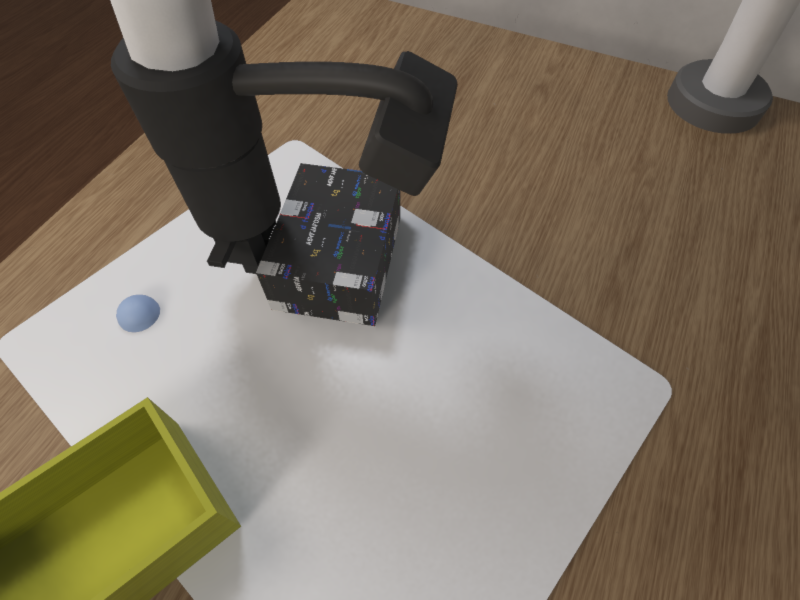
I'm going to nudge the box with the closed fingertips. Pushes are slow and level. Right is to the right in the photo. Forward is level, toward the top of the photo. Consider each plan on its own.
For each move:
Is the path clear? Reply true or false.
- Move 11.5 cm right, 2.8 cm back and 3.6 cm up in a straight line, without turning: false
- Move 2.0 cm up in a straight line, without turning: true
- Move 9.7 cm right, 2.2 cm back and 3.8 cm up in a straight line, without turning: false
